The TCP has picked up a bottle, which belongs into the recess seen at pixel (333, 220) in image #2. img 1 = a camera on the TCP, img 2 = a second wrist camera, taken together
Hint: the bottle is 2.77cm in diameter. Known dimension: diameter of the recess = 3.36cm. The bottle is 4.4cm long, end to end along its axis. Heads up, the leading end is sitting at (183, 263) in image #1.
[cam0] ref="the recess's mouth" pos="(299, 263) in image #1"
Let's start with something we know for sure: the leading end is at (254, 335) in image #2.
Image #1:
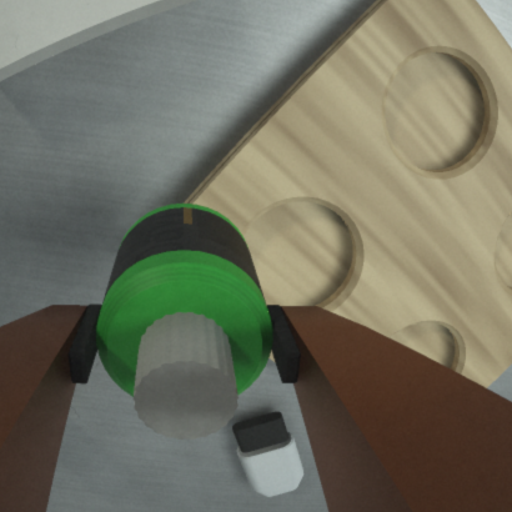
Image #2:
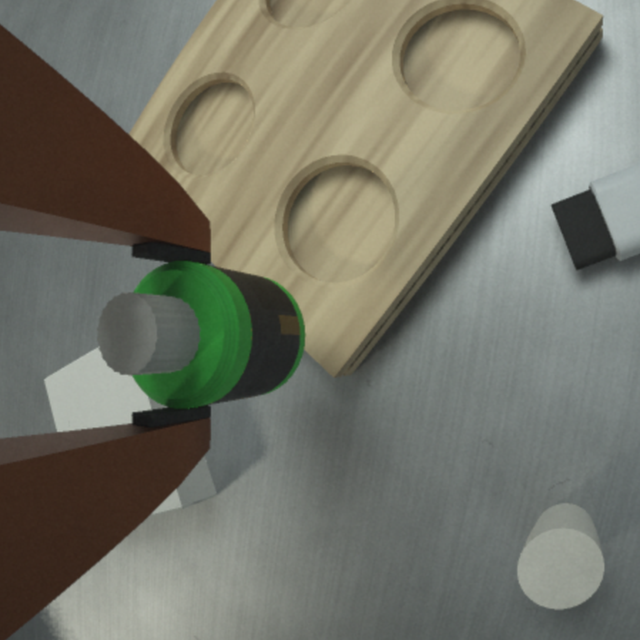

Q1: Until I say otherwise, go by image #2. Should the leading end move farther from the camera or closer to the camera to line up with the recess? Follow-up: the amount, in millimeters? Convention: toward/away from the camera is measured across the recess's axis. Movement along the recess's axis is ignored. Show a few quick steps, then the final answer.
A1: Image #2: leading end at (254, 335), recess at (333, 220)
Image #1: leading end at (183, 263), recess at (299, 263)
Let g be the gap along the axis, d the offset away from image #2's camera, and s the offset downward in image #2
s ≈ 32.4 mm
In image #2 it looks 5.6 mm out along the axis: 0.45 g + 0.87 d - 0.21 s = 5.6
In image #1 it looks -12.3 mm out along the axis: 0.42 g - 0.61 d - 0.67 s = -12.3
Solving: g = 24.6 mm, d = 1.5 mm
So: closer, 1.5 mm
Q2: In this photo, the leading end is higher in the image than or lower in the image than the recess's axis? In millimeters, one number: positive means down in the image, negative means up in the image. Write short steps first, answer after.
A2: Leading end at (254, 335), recess at (333, 220)
Gap along the axis ≈ 24.6 mm
Pushed straight in, it lands at (303, 336)
Its miss has a component of 120.2 px down in the image
Scale that way ≈ 3.72 px/mm
Offset = 120.2 / 3.72 = 32.3 mm
So: 32.3
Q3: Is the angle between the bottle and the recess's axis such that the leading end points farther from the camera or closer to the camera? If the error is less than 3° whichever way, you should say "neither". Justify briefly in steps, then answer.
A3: If it were straight, the bottle would be seen about 33° from end-on
It's seen about 29° from end-on
Its rear end leans 33 - 29 = 4° closer to the camera, so its leading end points farther from the camera
So: farther
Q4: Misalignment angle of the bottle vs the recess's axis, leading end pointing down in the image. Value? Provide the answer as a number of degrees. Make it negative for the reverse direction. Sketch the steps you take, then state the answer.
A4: Leading end at (254, 335)
30 mm back along its center line: (176, 334)
If it were straight, that would be at (169, 335)
The difference has a component of 2.8 px up in the image
At about 5.28 px/mm, that's 2.8 / 5.28 = 0.5 mm
Its rear end leans asin(0.5 / 30) = 1° that way, so its leading end points down in the image
So: 1
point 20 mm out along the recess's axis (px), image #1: (318, 294)
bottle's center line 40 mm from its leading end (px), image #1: (185, 384)
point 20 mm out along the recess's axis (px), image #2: (298, 204)
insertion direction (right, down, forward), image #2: [0.46, 0.00, 0.89]
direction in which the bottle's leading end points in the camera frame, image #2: [0.41, 0.01, 0.91]
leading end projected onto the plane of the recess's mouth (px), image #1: (184, 229)
